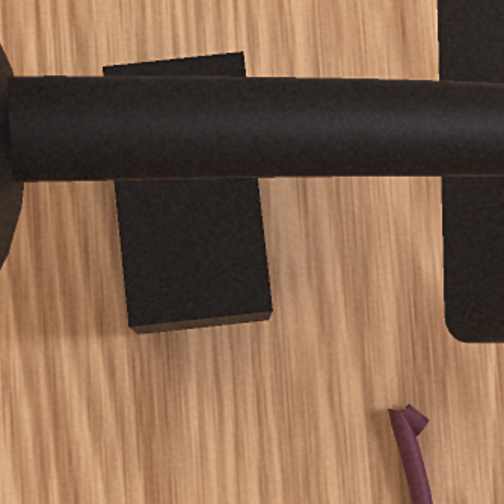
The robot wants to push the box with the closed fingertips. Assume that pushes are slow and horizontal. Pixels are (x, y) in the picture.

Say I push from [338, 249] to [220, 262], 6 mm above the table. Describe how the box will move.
It slides, and turns clockwise by about 20° (seen from above).
